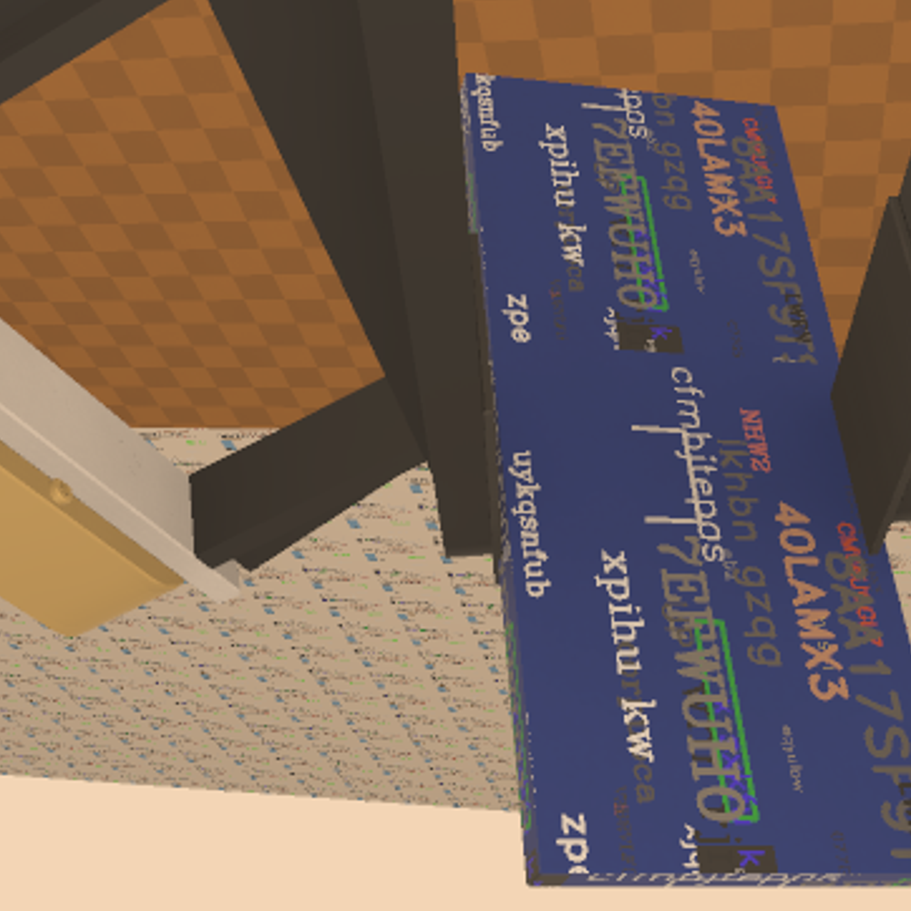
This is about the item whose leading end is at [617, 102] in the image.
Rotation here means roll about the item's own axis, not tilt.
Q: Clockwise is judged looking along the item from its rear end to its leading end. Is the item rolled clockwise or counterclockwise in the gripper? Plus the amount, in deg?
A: Clockwise, 15°
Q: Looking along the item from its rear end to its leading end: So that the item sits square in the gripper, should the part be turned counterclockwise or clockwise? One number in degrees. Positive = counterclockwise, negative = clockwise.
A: 15
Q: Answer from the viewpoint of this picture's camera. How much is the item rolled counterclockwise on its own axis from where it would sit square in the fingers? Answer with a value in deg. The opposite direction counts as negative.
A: -15
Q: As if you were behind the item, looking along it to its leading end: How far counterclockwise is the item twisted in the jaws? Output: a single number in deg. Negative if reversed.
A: -15
